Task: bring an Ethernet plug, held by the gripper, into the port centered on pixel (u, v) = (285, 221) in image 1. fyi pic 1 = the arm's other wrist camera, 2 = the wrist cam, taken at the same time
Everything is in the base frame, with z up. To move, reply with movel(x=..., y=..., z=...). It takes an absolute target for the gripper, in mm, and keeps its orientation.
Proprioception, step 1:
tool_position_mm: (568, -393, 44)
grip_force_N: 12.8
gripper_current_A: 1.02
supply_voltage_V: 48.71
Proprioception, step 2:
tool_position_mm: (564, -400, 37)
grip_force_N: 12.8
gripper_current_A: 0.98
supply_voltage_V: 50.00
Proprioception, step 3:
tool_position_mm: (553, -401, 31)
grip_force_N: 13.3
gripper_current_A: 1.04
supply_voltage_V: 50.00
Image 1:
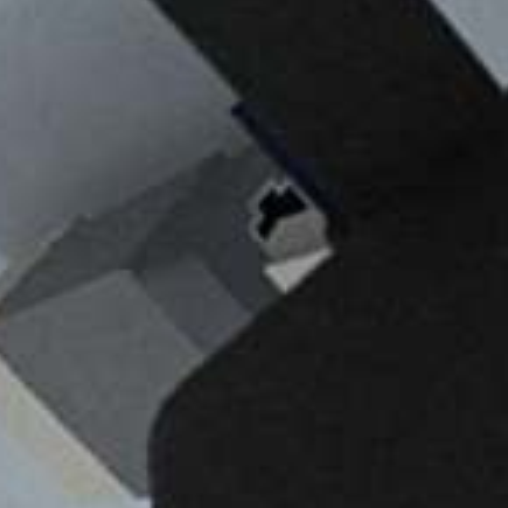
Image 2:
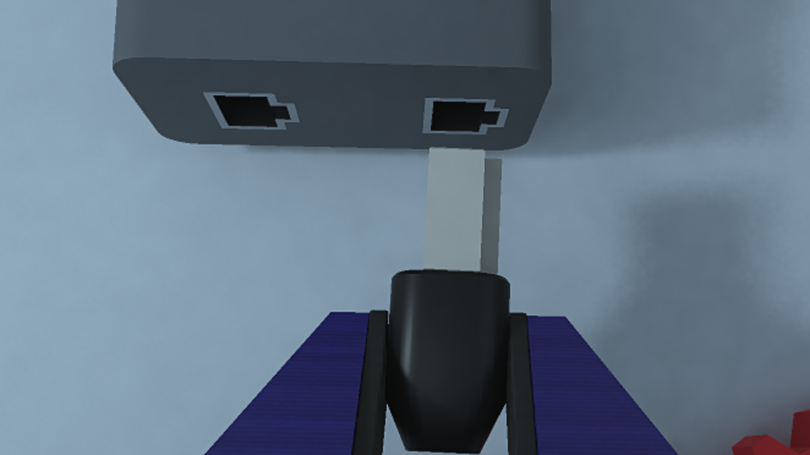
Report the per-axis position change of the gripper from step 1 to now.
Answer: (-15, -8, -13)
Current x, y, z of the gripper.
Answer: (553, -401, 31)
